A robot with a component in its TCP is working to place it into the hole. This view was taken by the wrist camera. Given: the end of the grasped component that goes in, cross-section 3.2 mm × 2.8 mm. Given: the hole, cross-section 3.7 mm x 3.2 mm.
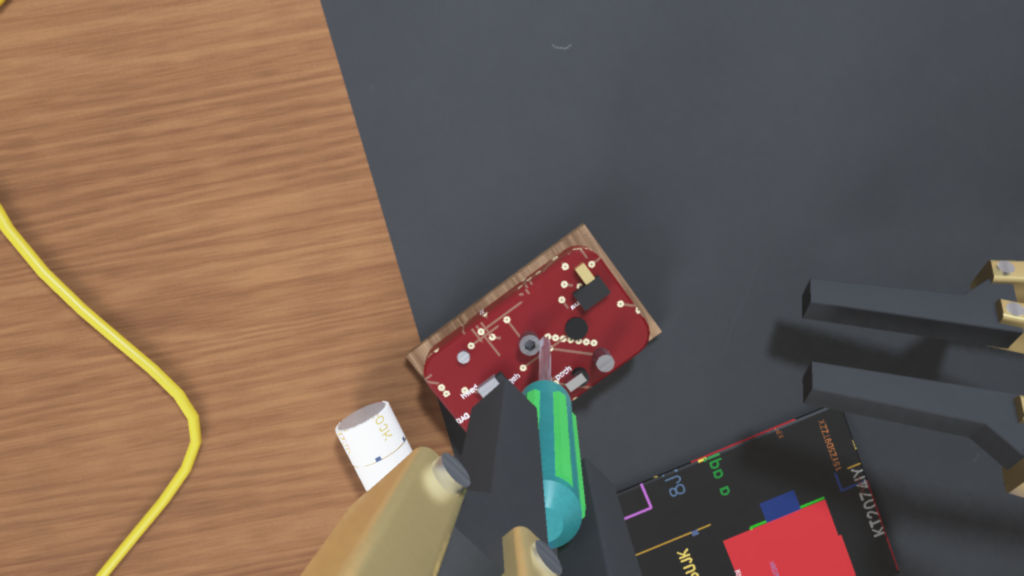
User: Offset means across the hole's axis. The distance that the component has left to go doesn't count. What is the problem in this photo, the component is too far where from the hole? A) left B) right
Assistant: B
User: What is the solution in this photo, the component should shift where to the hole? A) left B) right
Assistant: A
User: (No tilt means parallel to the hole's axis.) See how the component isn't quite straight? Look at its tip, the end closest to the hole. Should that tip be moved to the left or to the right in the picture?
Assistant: Left
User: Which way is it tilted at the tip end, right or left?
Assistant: right
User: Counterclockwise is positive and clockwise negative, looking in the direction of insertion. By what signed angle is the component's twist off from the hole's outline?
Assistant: +12.4°
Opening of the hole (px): (530,345)
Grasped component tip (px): (545,341)
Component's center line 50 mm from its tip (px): (544,400)
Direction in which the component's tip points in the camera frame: [0.05, -0.20, 0.98]
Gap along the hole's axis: 0.3 mm
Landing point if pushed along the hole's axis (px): (545,341)
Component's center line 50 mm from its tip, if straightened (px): (564,399)
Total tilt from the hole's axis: 5.3 degrees
